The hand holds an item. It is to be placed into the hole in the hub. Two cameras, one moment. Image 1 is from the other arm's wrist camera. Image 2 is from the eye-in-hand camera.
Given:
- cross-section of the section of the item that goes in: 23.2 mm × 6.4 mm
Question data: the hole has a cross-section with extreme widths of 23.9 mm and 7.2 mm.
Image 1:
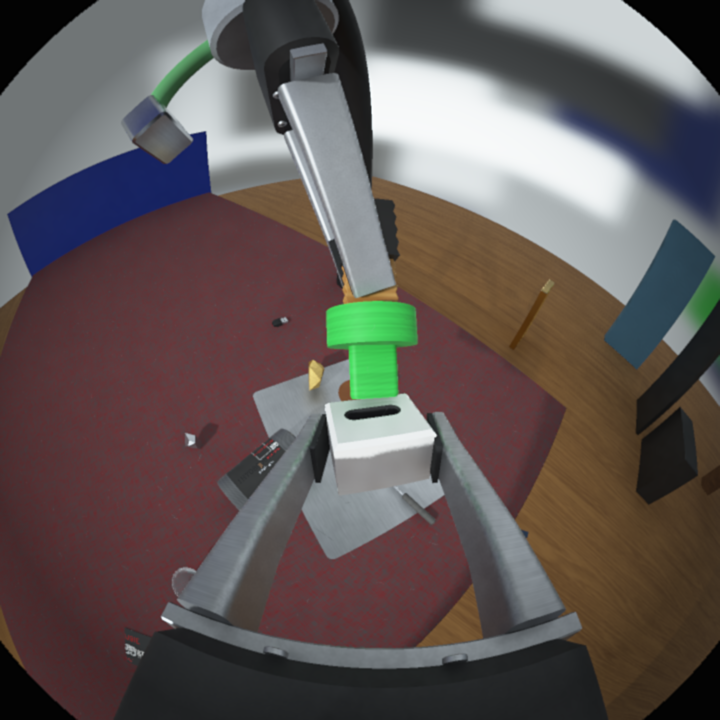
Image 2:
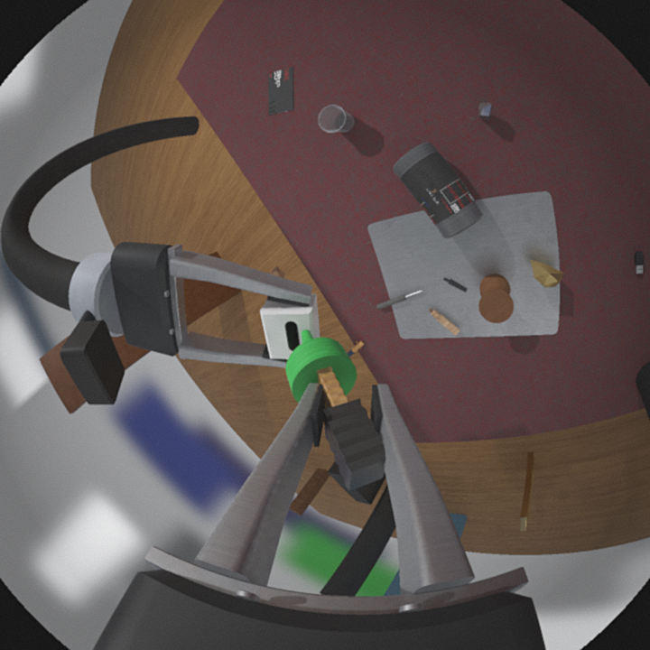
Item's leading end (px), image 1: [374, 397]
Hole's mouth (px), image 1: [373, 412]
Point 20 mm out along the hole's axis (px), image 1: [372, 371]
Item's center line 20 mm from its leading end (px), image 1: [373, 355]
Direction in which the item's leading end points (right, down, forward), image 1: [0.04, 1.00, -0.01]
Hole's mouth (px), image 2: [292, 337]
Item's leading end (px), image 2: [306, 342]
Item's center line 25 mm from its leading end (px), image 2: [317, 365]
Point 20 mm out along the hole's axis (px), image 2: [286, 354]
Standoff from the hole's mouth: 1.9 mm
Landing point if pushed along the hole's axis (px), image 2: [306, 340]
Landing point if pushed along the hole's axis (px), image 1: [374, 400]
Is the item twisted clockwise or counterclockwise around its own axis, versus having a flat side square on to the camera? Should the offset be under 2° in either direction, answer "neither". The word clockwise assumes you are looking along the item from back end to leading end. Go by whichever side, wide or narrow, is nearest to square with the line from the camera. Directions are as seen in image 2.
Clockwise
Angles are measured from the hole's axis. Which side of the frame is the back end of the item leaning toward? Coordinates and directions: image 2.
Right
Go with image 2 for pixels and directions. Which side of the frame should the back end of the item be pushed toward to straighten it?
Left
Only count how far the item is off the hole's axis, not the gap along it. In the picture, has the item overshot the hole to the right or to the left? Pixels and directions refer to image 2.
It has overshot to the right.
